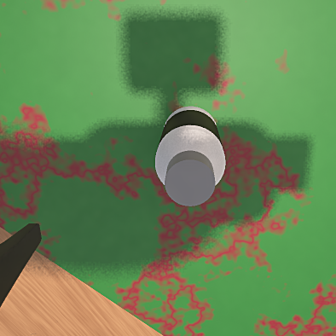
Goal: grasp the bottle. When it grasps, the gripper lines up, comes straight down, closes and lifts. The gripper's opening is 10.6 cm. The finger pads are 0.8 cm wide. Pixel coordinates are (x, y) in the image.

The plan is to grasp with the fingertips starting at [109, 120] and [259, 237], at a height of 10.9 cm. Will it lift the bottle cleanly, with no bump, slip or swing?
No
